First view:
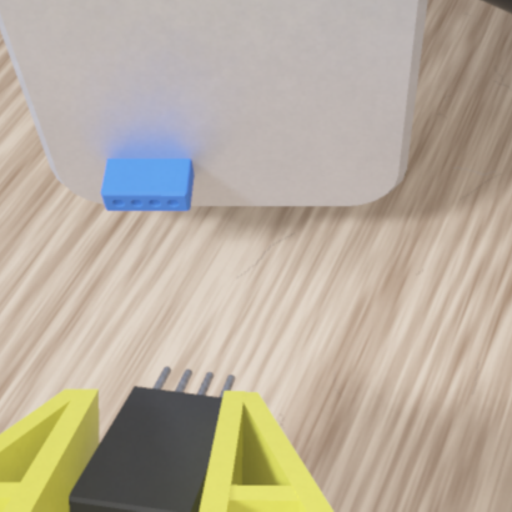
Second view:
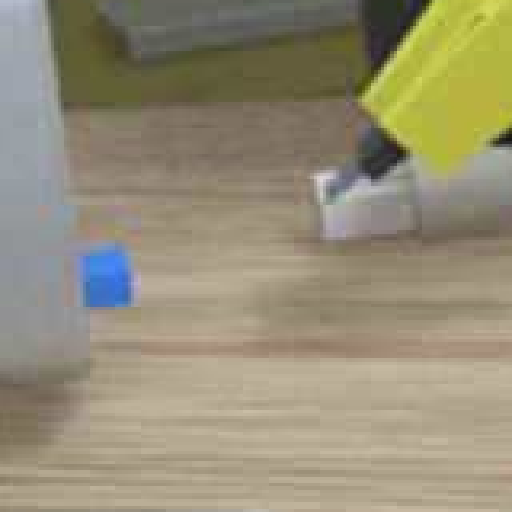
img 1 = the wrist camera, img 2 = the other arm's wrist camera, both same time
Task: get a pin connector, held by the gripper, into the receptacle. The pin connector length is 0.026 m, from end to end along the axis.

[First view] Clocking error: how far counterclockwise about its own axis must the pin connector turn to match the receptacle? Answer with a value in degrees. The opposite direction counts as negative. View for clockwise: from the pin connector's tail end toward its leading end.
2
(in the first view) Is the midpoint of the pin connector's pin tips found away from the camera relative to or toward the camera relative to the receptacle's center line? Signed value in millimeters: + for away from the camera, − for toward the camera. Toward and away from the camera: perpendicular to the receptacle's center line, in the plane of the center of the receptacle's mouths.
-6.2
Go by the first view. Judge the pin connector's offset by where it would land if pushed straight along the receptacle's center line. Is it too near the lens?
Yes
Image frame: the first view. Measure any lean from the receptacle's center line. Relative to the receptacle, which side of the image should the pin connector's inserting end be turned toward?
Left
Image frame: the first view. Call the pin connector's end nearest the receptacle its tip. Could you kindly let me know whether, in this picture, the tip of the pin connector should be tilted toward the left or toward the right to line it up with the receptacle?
The tip should be tilted toward the left.
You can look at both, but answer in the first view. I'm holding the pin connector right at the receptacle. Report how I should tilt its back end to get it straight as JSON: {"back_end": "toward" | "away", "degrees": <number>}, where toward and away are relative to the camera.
{"back_end": "away", "degrees": 33}
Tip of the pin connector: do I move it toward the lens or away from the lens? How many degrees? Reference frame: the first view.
Toward the lens, 33°
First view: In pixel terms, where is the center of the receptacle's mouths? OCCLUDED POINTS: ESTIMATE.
(145, 203)
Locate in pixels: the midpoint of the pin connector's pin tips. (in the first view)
(199, 374)
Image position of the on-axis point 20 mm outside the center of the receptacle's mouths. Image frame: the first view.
(125, 332)
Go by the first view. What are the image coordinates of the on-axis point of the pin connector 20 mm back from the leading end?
(146, 483)
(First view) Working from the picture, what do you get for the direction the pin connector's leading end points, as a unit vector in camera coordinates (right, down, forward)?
[0.12, -0.27, 0.96]
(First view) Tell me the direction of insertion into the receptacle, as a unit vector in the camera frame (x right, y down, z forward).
[0.00, -0.77, 0.64]
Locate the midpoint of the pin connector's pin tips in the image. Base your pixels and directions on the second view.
(326, 194)
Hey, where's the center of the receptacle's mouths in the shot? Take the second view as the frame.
(129, 274)
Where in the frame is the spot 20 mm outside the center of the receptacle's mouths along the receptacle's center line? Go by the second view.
(282, 254)
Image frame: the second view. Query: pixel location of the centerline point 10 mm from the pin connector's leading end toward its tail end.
(384, 148)
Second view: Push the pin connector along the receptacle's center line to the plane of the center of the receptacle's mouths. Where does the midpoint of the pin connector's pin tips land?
(121, 222)
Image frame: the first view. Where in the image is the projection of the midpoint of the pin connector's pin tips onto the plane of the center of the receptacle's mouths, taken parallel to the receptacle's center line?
(216, 184)
